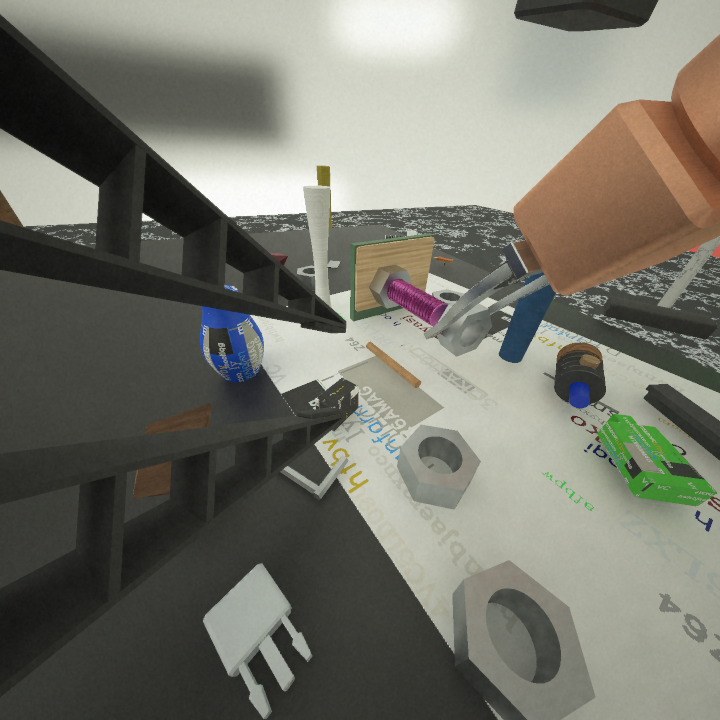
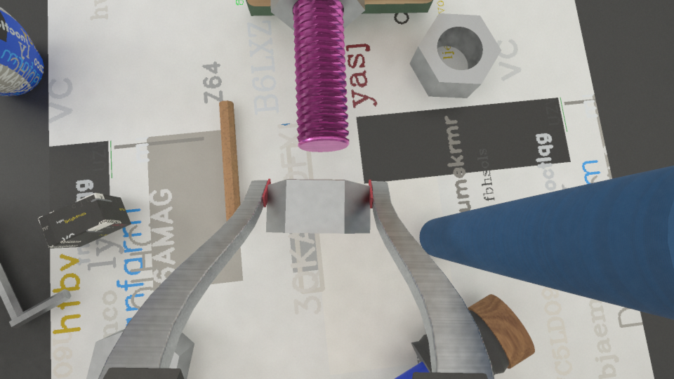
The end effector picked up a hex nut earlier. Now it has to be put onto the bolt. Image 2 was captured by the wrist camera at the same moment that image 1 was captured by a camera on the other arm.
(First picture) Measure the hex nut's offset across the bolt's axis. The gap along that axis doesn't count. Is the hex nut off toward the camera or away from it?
toward
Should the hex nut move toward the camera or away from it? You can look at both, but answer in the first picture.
away
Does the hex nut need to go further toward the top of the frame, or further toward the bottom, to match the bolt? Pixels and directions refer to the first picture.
Further toward the bottom
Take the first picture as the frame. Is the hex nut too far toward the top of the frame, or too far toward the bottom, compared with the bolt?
Too far toward the top
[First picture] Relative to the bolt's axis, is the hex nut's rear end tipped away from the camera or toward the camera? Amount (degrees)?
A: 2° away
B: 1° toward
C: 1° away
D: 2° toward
D
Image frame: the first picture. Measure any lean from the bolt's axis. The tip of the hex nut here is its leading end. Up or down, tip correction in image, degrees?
Down 2°
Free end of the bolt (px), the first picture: [440, 315]
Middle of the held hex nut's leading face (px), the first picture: [454, 321]
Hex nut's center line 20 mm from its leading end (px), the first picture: [471, 333]
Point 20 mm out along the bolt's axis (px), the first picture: [457, 325]
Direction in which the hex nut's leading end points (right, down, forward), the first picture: [-0.47, -0.55, 0.69]
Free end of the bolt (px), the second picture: [323, 146]
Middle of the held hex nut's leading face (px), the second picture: [318, 185]
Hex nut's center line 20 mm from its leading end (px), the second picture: [317, 231]
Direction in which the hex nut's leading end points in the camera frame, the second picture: [0.01, -0.99, 0.12]
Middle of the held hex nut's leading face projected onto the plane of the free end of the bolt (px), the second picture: [317, 145]
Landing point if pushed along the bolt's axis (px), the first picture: [439, 313]
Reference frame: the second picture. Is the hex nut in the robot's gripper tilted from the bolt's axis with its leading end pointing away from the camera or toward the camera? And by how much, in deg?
Toward, 1°
